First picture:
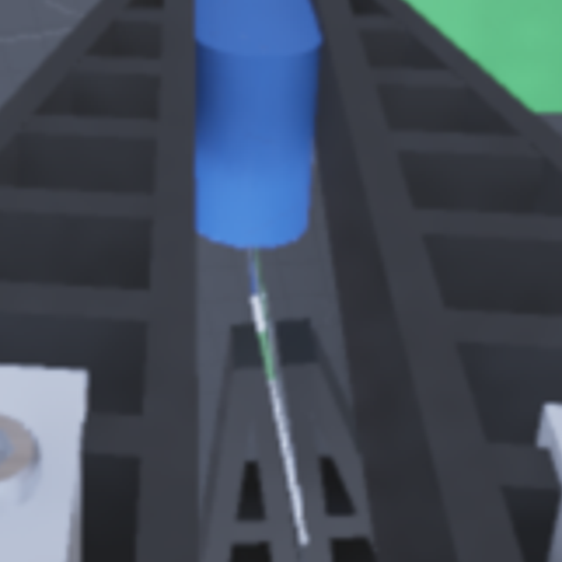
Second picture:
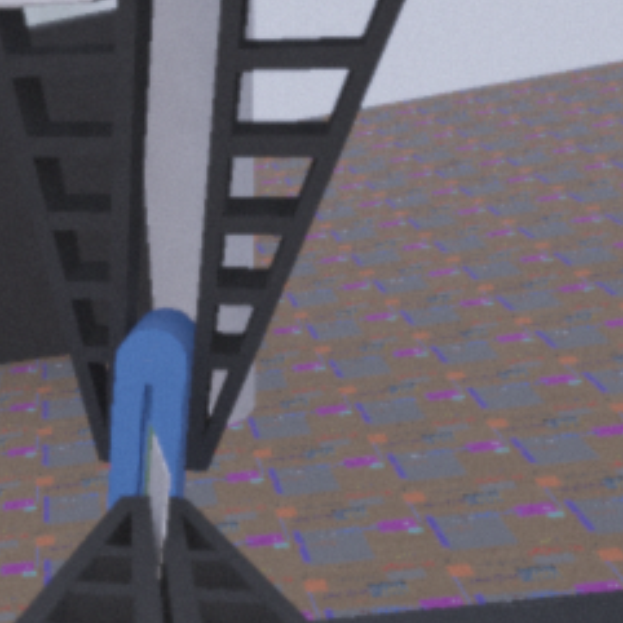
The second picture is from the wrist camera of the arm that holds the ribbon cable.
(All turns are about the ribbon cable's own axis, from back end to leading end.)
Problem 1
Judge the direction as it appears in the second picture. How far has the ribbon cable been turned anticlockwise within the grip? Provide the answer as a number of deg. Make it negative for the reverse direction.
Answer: 0
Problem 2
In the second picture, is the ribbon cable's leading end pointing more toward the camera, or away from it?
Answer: away
